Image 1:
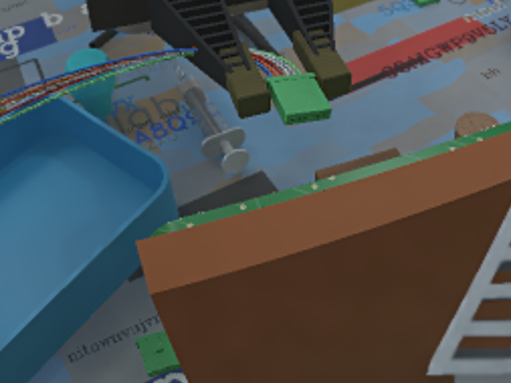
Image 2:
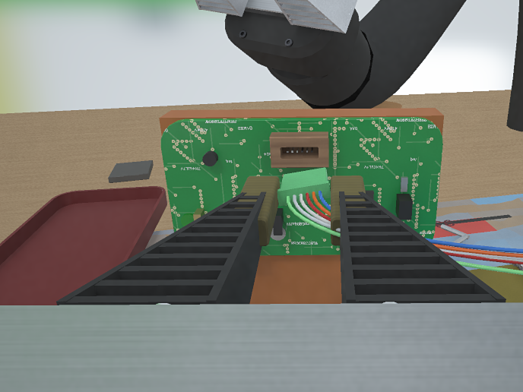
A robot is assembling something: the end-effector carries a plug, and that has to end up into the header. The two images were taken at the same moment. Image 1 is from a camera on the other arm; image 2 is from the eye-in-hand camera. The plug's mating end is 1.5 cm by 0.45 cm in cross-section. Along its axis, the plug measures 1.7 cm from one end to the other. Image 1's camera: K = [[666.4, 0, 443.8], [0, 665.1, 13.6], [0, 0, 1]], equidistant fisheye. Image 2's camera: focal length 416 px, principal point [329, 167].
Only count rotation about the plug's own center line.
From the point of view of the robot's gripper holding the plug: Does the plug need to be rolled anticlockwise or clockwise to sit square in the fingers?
Clockwise
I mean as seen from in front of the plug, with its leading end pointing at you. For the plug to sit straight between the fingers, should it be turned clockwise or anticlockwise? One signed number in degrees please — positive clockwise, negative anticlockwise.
-9.3
